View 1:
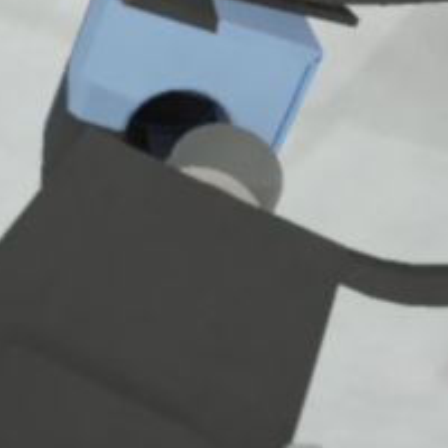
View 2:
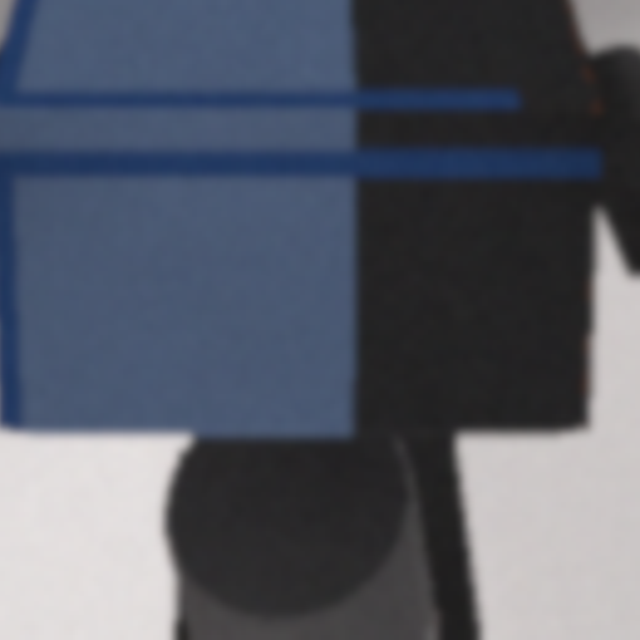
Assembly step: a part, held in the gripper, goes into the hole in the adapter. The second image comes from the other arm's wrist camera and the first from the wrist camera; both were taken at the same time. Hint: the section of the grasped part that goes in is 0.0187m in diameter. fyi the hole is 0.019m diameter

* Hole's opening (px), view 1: (179, 141)
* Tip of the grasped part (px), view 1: (227, 173)
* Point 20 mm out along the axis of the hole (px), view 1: (189, 202)
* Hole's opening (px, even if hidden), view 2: (330, 287)
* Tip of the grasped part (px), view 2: (287, 496)
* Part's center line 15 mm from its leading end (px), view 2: (310, 607)
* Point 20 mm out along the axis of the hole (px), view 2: (329, 517)
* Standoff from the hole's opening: 13 mm
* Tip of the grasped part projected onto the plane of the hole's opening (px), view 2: (286, 337)
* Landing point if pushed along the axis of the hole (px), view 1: (217, 135)
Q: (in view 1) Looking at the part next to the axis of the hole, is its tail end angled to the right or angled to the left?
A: Left
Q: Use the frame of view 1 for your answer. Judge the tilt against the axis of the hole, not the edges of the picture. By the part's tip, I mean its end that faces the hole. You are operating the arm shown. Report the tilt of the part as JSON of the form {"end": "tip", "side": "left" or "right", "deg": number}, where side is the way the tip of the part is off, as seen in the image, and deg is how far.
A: {"end": "tip", "side": "right", "deg": 20}
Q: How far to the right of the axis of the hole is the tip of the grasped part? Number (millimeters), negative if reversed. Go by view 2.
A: -3
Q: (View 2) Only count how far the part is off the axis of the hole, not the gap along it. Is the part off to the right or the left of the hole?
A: It's off to the left.
